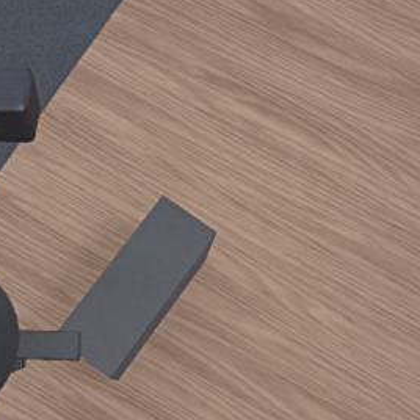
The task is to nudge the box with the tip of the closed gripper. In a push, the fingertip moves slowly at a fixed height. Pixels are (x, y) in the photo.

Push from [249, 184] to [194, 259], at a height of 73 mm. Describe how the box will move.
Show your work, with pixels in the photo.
In the photo, it goes mostly down.
The center of mass is at [139, 293]. Projected to the push's height, it's at [137, 285].
The push's line passes right of the center of mass.
Pushing down, right of the center of mass, turns it clockwise.
Answer: It slides, and turns clockwise by about 10° (seen from above).
